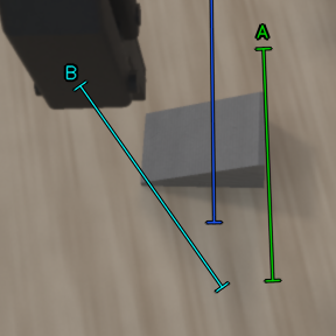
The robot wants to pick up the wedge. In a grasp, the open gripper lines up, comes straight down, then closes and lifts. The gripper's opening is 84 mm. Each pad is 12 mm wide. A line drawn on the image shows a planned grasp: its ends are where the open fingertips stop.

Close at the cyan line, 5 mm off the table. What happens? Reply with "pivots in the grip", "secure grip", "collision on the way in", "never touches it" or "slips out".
slips out
